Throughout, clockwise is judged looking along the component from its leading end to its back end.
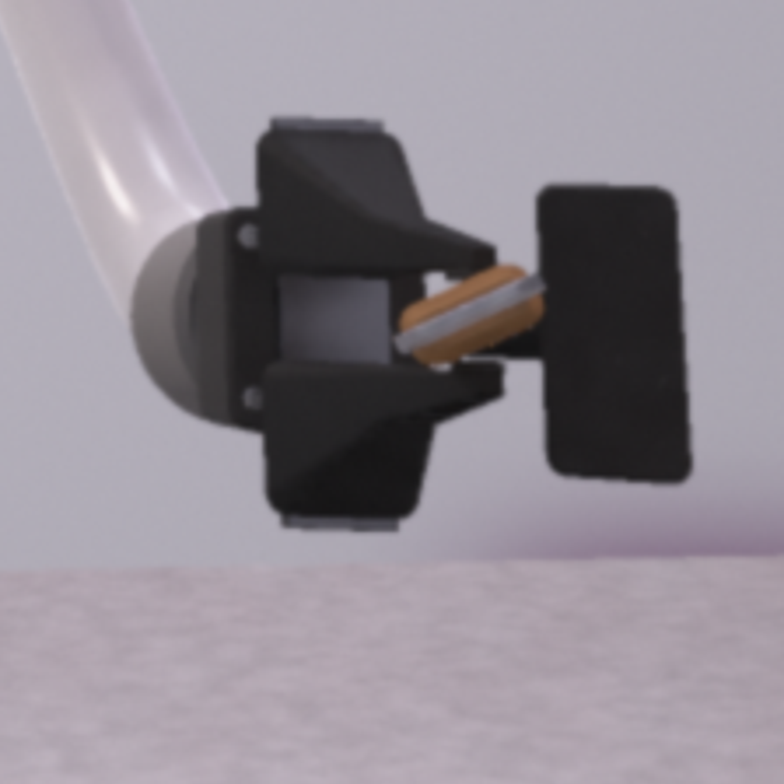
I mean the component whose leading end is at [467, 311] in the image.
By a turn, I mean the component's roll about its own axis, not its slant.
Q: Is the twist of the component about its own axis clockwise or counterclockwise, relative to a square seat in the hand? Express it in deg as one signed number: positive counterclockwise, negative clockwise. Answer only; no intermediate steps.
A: +26.0
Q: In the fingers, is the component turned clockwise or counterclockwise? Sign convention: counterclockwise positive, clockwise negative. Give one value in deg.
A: +26.0
